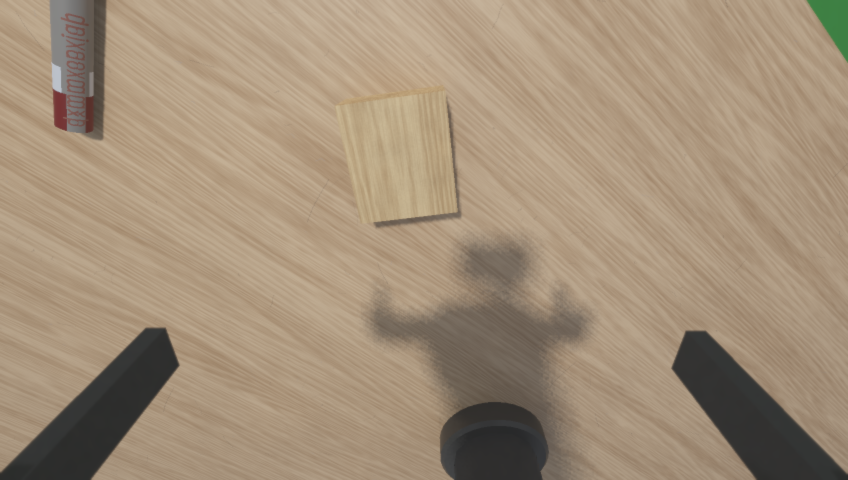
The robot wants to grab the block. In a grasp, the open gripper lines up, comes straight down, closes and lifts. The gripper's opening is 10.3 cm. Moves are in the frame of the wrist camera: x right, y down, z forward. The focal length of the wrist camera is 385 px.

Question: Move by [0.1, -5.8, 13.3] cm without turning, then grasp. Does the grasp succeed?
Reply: Yes.

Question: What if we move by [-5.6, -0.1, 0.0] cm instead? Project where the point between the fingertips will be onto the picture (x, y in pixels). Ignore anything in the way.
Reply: [151, 341]

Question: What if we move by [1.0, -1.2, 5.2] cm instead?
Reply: [452, 268]

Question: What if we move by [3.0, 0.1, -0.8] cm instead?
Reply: [585, 365]
